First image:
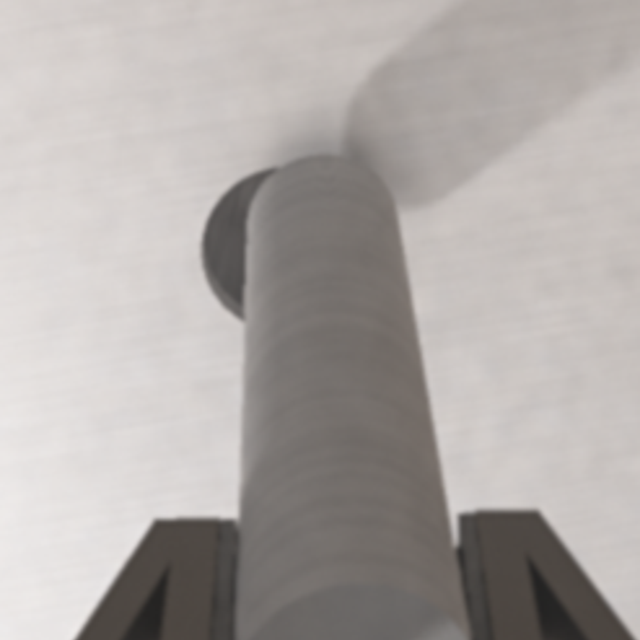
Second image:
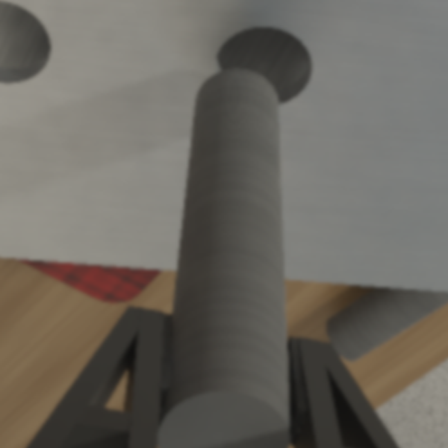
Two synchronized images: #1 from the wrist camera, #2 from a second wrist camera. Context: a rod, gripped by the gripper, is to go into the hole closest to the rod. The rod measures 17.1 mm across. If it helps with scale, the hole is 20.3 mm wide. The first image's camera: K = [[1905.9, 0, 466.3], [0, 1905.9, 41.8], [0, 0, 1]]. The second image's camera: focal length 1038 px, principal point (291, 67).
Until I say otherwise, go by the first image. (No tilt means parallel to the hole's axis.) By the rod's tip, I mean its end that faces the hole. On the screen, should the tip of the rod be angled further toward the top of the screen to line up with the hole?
No
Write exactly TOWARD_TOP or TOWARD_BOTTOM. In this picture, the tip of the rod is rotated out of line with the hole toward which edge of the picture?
TOWARD_TOP
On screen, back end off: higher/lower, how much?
Lower, 7°
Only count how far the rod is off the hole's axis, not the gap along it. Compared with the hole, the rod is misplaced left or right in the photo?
Right
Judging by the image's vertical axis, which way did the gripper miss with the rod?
Up
